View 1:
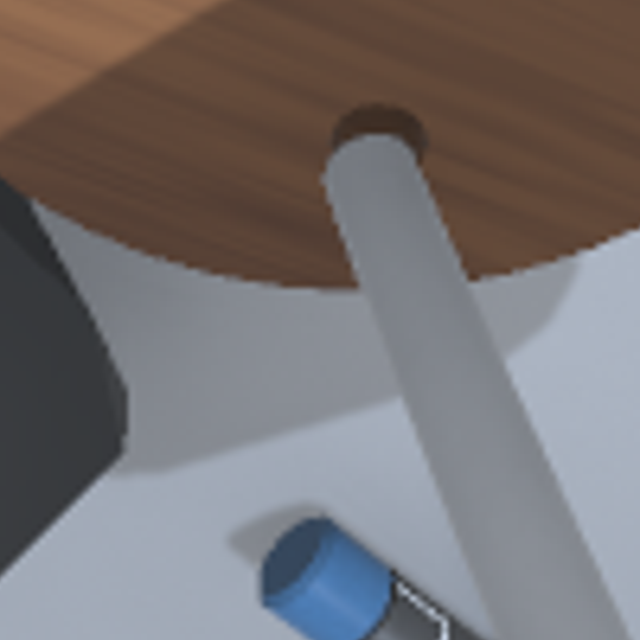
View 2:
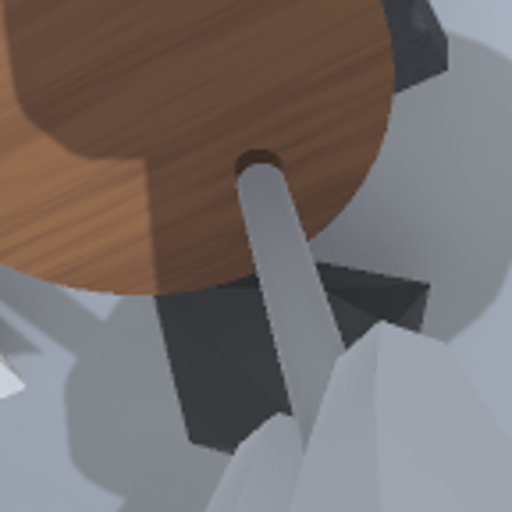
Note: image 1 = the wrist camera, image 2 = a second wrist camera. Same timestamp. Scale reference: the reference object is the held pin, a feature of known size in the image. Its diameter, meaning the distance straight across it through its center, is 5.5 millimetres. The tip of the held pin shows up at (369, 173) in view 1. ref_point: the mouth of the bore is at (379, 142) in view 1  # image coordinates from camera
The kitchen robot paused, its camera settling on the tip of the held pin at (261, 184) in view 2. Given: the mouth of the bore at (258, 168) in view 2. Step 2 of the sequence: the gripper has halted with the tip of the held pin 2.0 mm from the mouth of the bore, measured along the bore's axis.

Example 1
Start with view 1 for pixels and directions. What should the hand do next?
Swing the held pin's back end 14 degrees left, pivoting on its tip. Shift the held pin 0.6 mm right and 0.7 mm towards the camera. Then push it straight in.
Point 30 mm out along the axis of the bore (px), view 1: (387, 552)
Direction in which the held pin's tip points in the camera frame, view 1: [-0.39, -0.61, 0.69]
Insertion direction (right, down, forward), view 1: [-0.16, -0.64, 0.75]
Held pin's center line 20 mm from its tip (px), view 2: (288, 278)
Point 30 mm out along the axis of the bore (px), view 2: (263, 370)
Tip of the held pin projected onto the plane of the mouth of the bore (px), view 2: (260, 174)
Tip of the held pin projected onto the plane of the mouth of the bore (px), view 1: (369, 151)
